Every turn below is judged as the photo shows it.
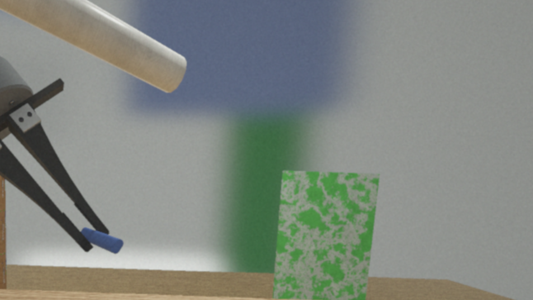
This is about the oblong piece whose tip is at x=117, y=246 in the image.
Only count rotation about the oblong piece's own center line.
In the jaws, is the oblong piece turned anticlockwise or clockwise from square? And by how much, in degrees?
17° anticlockwise
